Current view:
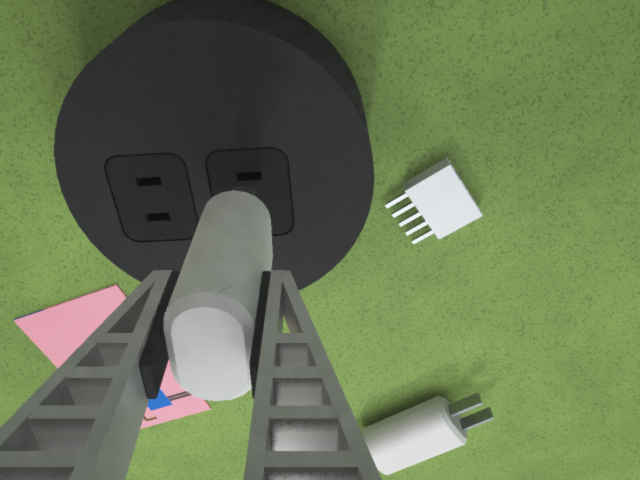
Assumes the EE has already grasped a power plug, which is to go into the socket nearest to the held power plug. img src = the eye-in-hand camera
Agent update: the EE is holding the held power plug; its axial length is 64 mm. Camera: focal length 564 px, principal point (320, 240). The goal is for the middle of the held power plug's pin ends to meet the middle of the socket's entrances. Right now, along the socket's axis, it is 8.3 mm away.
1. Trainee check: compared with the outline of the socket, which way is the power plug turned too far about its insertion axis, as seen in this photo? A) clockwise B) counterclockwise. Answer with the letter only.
A
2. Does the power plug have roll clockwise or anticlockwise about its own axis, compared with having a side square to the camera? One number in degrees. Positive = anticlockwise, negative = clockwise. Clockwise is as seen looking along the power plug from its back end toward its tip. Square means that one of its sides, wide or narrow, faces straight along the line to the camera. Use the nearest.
15.5
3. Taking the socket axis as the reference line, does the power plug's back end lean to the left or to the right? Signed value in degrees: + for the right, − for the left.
-0.5
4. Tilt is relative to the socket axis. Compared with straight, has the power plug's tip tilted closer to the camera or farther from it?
Farther from the camera.
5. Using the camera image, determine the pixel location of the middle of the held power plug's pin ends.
(245, 207)
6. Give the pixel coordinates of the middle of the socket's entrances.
(251, 194)
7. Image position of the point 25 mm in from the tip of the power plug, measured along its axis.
(235, 251)
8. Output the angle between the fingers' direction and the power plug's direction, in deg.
2.7
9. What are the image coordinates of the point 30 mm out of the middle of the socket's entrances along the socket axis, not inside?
(239, 249)
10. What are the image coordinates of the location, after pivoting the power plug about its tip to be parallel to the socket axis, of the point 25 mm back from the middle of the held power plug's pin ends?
(235, 255)
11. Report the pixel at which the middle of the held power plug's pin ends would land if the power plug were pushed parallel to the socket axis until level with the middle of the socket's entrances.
(248, 193)
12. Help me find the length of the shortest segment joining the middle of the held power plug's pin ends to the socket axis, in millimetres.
0.8
